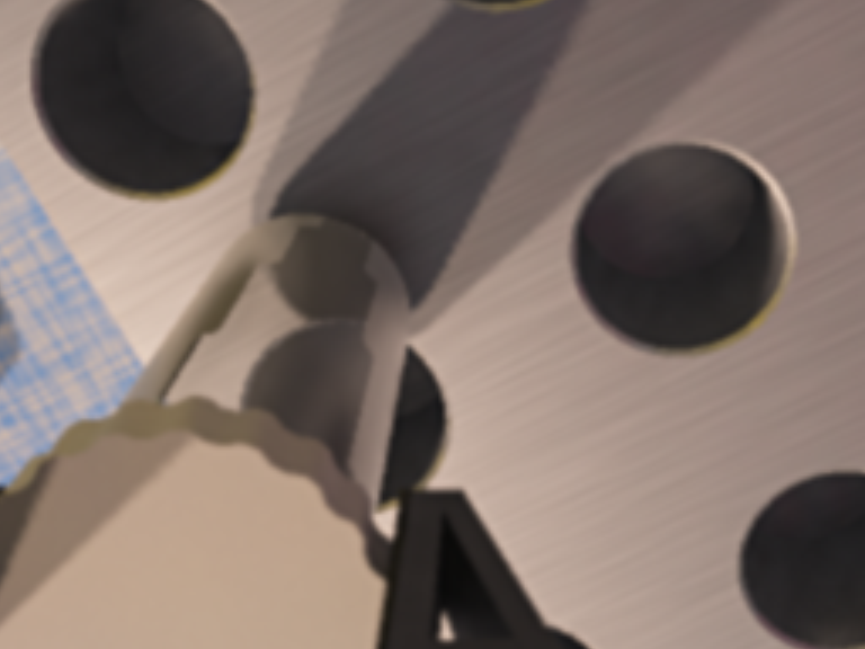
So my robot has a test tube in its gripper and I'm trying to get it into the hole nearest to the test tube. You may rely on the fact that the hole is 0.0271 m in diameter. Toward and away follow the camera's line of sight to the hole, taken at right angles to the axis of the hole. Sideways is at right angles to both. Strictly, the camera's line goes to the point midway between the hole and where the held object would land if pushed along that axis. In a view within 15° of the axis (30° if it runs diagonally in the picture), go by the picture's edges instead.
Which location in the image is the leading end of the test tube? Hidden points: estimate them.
(308, 312)
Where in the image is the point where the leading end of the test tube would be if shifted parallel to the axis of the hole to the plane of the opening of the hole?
(315, 299)
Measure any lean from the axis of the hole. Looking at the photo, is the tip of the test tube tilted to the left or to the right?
To the left.
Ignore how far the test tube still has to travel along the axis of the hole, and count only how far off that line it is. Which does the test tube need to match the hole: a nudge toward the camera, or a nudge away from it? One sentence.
It needs a nudge away from the camera.
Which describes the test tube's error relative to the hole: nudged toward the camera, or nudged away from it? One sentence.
It's nudged toward the camera.
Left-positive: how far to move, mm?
-10.2 mm
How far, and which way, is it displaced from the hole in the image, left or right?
10.2 mm left
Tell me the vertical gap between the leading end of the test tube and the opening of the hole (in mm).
5.6 mm
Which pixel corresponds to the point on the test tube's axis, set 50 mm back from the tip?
(243, 469)
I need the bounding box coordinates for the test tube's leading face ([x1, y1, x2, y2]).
[217, 223, 399, 397]
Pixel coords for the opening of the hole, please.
(345, 419)
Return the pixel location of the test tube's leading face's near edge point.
(345, 231)
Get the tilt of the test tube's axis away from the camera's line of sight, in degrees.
19°
